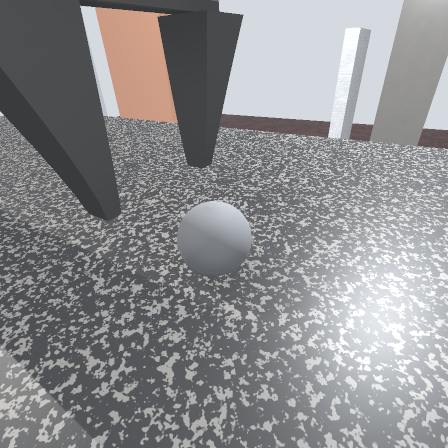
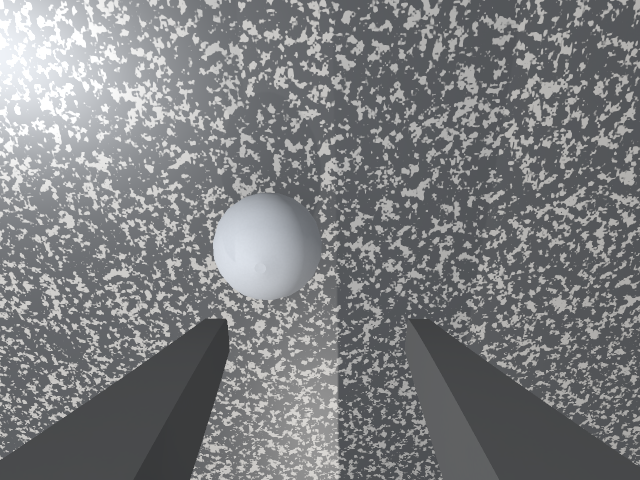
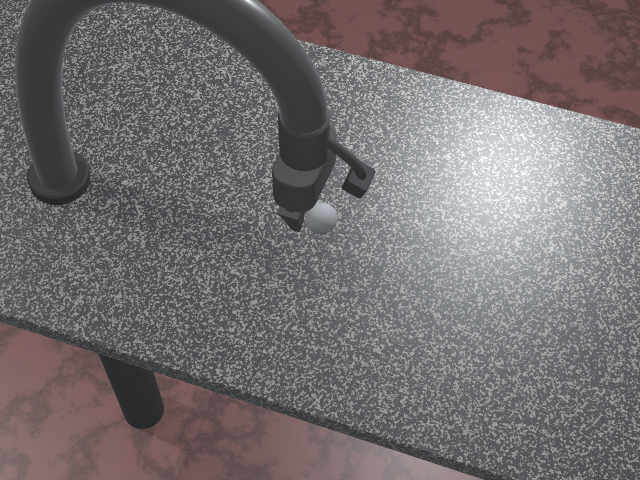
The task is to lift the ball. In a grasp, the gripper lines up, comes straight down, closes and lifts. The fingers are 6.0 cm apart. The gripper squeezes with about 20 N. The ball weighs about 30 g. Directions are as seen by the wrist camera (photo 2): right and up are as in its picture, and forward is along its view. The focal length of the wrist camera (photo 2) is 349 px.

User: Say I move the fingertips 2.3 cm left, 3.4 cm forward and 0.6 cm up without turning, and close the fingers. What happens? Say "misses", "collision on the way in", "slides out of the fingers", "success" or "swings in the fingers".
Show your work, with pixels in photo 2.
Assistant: Open fingertips: (196, 297) and (333, 298)
Their height above the table: 2.8 cm
Way in: clear.
The fingers overlap it by 1.1 cm from their tips.
They meet a corner or a slope.
That's too steep for friction to hold.
Answer: slides out of the fingers

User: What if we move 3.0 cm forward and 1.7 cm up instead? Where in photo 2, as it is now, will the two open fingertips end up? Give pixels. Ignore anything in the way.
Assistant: (247, 274) and (388, 275)

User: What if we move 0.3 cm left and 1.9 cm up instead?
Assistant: (219, 276) and (397, 276)

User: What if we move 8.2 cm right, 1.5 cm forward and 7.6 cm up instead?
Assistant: (453, 123) and (610, 124)

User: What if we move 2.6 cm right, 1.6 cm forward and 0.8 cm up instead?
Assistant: (307, 301) and (463, 302)
